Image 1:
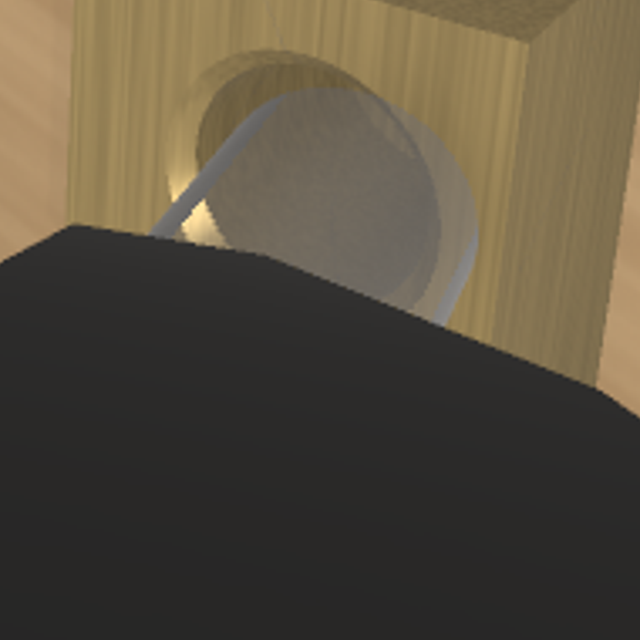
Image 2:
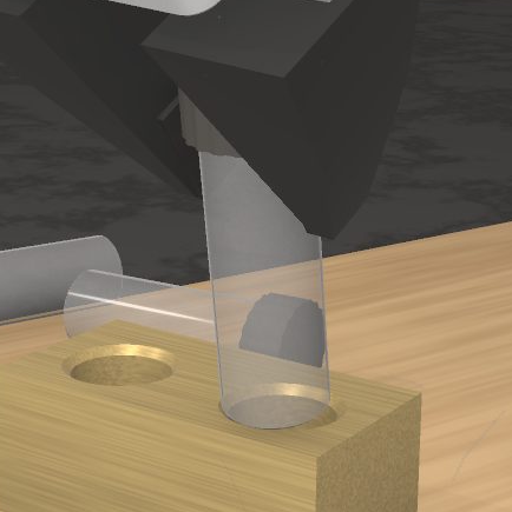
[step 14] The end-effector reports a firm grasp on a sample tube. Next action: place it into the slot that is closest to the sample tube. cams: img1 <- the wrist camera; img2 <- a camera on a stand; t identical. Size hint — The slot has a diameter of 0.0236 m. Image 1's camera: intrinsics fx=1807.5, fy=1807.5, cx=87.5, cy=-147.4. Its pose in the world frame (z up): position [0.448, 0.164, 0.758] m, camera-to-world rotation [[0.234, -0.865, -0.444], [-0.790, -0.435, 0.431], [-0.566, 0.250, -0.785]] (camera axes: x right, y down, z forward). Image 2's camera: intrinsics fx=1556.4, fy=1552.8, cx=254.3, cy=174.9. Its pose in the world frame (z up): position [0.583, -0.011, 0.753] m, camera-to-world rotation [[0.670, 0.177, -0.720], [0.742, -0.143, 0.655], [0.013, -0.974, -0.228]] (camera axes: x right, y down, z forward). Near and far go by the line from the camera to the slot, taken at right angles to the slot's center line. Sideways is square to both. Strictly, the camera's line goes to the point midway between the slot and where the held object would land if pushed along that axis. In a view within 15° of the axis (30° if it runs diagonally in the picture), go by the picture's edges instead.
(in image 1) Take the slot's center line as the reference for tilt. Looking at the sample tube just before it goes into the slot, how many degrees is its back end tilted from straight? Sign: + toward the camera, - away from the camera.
+7°

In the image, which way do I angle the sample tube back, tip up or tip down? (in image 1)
Tip down

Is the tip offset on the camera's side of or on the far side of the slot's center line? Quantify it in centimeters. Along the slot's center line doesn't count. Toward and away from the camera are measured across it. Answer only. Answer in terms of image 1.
0.6 cm to the camera's side

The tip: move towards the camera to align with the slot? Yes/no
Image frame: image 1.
No
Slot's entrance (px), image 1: [297, 195]
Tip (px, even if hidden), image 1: [347, 207]
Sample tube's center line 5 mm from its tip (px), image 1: [330, 234]
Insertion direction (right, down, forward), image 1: [0.57, -0.25, 0.79]
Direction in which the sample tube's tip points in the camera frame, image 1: [0.41, -0.26, 0.88]
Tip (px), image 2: [276, 403]
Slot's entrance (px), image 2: [282, 406]
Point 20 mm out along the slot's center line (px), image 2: [283, 317]
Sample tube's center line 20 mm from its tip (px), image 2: [269, 319]
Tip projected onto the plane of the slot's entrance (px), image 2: [275, 417]
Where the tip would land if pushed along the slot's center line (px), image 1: [363, 192]

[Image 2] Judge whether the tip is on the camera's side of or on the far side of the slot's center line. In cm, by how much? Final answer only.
0.7 cm to the camera's side

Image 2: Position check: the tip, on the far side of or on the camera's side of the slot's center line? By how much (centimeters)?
0.7 cm to the camera's side
